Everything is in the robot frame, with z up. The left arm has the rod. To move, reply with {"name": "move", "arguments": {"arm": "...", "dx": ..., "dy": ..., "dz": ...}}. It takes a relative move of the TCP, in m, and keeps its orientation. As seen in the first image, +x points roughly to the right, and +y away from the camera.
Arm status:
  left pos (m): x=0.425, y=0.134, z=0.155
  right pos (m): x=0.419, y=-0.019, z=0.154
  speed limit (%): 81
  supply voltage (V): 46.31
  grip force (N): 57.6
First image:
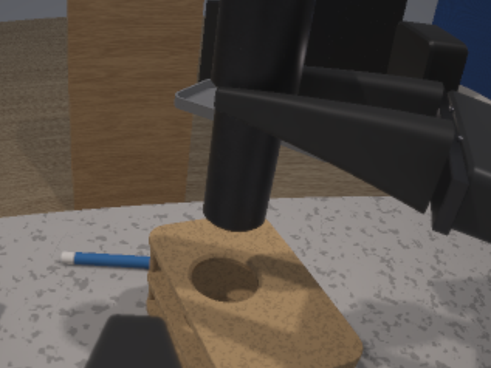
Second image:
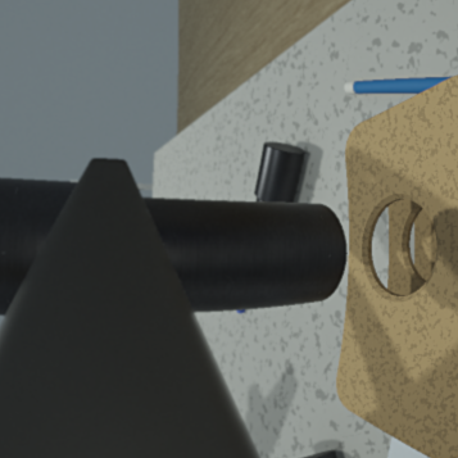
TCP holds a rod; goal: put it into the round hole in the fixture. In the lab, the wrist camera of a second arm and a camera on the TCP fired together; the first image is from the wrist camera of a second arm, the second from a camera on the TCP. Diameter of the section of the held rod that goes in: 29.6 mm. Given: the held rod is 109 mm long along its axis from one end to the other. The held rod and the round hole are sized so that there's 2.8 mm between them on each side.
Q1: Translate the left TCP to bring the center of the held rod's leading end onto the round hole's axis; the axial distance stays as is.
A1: {"name": "move", "arguments": {"arm": "left", "dx": 0.001, "dy": 0.000, "dz": 0.000}}
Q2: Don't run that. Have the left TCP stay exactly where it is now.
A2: {"name": "move", "arguments": {"arm": "left", "dx": 0.000, "dy": 0.000, "dz": 0.000}}
